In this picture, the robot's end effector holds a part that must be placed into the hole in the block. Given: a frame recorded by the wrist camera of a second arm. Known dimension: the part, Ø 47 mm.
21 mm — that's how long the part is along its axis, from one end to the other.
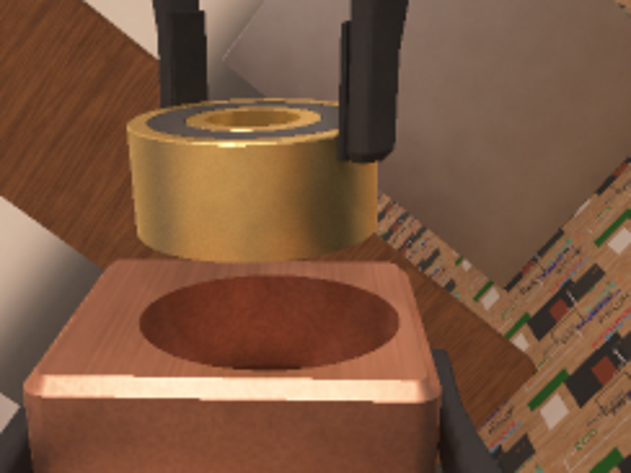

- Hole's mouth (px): (270, 316)
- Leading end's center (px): (257, 223)
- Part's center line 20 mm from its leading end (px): (253, 121)
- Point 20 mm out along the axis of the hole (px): (269, 209)
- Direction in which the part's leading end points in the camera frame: [0.02, 0.92, 0.40]
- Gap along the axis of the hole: 12.5 mm
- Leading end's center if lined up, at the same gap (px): (269, 250)
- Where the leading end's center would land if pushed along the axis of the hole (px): (258, 283)
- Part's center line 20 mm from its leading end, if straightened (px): (256, 120)

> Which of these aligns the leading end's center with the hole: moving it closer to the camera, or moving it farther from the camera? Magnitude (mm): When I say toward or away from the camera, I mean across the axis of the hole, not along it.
Closer, 18.2 mm

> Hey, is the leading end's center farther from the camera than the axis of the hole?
Yes

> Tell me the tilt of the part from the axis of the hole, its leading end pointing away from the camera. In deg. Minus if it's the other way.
1.2
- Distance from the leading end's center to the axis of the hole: 18.3 mm
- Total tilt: 2.0 deg
